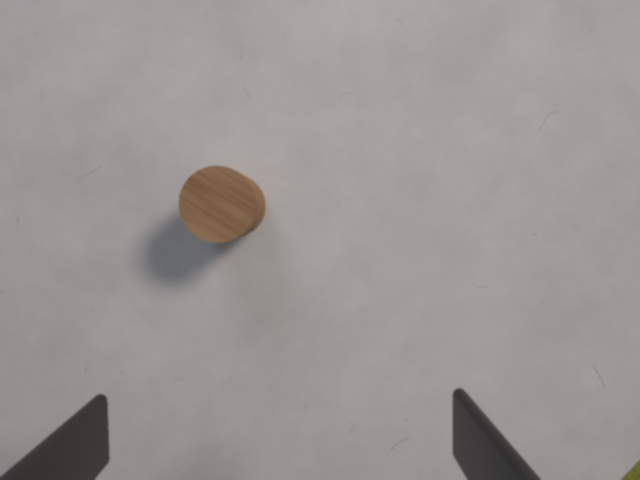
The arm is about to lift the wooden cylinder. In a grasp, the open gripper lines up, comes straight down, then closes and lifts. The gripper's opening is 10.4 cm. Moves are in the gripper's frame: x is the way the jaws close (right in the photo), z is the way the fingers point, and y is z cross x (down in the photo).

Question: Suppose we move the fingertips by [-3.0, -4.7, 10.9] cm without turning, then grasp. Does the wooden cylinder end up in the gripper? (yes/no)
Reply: no

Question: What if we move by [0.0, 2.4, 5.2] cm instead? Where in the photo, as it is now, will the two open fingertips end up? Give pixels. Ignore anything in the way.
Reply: [166, 428] and [415, 424]
